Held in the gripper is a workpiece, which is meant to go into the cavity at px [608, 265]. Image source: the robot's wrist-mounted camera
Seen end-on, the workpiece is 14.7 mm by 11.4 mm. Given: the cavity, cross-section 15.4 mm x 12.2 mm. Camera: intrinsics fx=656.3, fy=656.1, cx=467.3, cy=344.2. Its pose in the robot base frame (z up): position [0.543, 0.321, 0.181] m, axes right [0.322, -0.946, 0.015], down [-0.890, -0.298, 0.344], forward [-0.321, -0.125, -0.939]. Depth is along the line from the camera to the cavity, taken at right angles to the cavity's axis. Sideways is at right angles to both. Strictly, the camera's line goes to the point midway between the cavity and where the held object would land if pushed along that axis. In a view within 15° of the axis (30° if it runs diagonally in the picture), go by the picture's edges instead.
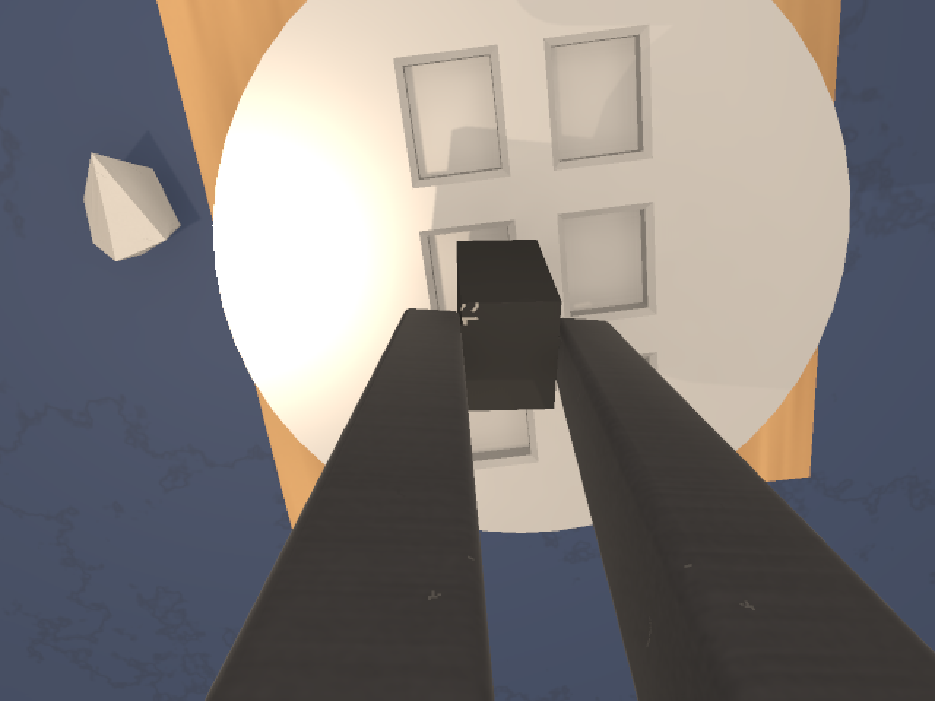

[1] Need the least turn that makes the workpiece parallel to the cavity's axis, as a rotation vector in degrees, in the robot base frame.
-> [-4, 7, 0]
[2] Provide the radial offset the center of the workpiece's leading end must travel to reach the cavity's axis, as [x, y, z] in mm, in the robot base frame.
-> [7.8, -15.5, 0.0]
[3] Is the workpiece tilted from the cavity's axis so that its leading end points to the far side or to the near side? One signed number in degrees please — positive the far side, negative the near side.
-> -8
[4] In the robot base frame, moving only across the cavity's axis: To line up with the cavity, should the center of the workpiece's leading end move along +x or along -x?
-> +x
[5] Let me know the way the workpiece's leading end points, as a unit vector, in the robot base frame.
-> [0.12, 0.07, -0.99]
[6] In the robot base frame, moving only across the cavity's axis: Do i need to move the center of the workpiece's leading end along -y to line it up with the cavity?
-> Yes
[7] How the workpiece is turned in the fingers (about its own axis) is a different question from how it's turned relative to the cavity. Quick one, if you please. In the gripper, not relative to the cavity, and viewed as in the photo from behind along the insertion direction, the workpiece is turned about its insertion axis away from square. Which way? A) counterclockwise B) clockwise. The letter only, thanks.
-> A
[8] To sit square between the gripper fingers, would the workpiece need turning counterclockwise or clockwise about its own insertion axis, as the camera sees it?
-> Clockwise
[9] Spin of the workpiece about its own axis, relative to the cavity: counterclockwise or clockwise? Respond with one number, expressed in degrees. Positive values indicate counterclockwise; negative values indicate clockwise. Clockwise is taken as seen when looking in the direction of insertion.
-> -6
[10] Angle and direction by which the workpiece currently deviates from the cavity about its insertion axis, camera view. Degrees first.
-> 6° clockwise
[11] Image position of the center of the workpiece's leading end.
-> [496, 287]
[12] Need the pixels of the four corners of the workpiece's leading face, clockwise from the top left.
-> [456, 240], [536, 239], [532, 331], [457, 332]
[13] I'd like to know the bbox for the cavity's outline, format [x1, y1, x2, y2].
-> [564, 209, 649, 318]
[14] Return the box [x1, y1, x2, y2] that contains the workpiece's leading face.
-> [456, 239, 536, 332]
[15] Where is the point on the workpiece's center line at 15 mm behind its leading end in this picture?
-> [505, 334]
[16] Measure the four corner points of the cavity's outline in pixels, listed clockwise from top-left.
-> [564, 220], [646, 209], [649, 309], [571, 318]
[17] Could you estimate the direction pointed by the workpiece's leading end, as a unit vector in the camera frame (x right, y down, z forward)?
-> [-0.04, -0.47, 0.88]
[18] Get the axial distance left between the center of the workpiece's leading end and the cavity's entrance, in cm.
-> 0.36
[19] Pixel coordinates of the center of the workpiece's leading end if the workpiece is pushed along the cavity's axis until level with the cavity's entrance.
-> [494, 281]
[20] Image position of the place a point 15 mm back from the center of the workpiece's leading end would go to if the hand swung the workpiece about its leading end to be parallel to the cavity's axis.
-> [502, 318]
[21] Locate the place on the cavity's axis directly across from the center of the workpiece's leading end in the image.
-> [613, 271]
